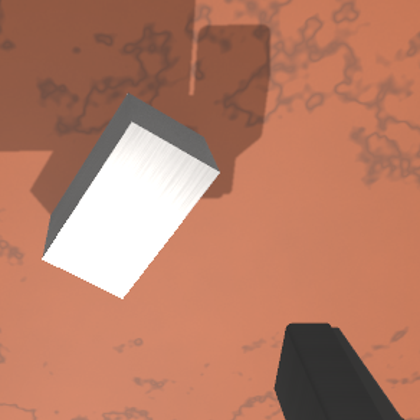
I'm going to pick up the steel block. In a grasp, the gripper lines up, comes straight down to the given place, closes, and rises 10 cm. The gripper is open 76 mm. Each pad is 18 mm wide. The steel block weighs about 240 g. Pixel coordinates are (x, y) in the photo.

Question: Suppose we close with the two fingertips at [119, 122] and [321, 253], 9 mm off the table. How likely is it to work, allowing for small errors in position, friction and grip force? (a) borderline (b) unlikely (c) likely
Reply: a
